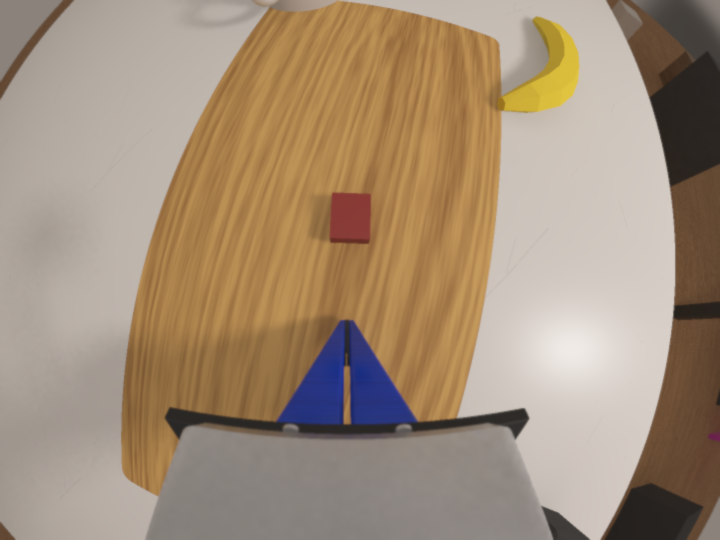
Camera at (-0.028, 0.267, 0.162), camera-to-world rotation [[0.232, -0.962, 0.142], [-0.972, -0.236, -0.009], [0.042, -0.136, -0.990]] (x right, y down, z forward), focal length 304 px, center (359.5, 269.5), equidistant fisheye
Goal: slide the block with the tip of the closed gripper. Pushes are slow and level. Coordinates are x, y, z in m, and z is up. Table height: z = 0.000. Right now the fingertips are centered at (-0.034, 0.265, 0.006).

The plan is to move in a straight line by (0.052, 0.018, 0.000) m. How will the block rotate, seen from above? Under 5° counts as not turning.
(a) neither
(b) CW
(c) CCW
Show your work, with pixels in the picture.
The push goes from (347, 324) to (338, 219).
In the picture, it goes mostly up.
The center of mass is at (350, 218).
The push's line passes left of the center of mass.
Pushing up, left of the center of mass, turns it clockwise.
Answer: b
